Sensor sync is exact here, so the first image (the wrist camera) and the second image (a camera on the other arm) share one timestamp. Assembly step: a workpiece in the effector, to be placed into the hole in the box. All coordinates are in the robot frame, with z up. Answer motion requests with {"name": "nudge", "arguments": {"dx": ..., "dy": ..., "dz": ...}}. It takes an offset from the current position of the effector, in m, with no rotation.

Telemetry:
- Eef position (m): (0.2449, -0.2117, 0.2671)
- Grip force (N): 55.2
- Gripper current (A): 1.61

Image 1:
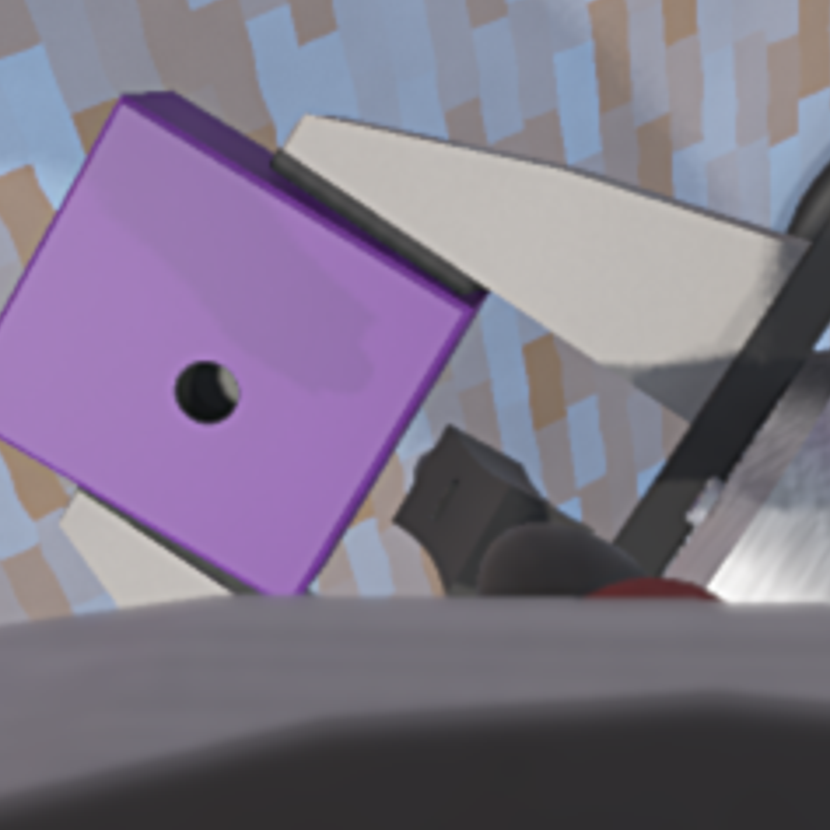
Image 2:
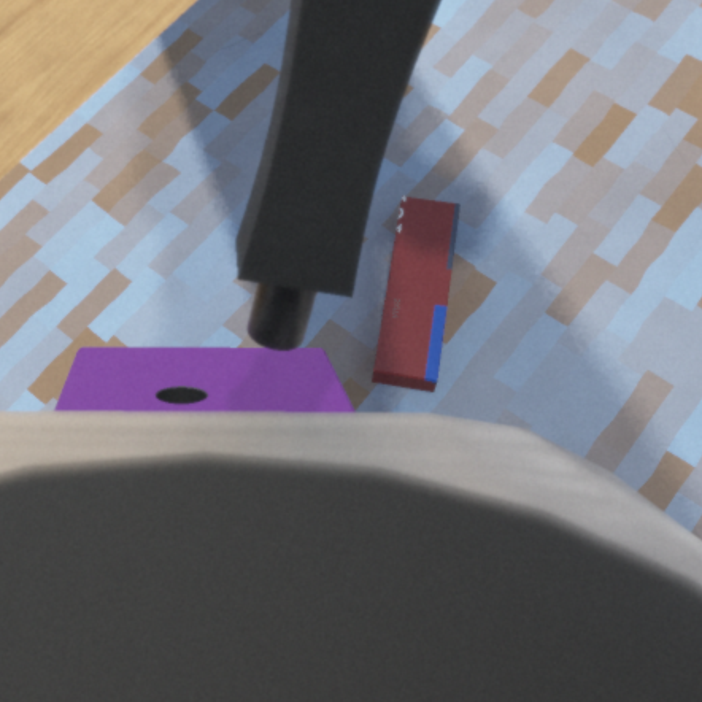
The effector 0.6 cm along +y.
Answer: {"name": "nudge", "arguments": {"dx": 0.0000, "dy": 0.0060, "dz": 0.0000}}
